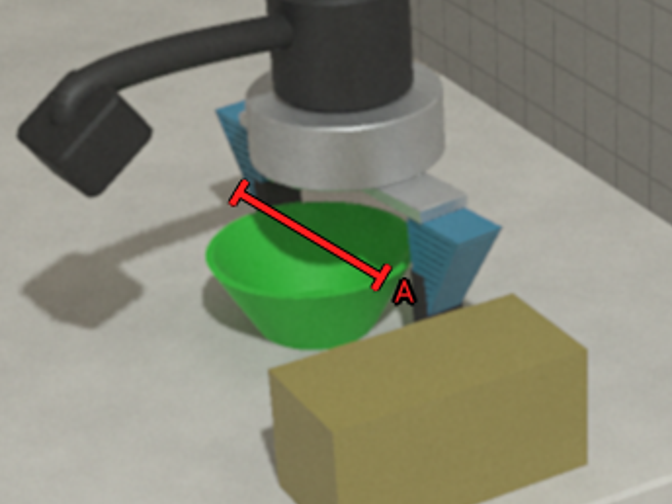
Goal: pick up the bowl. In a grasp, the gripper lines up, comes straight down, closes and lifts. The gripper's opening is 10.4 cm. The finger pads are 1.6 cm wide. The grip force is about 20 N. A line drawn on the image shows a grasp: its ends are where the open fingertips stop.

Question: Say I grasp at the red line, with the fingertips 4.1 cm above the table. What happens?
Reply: The fingers miss it, and close on air.
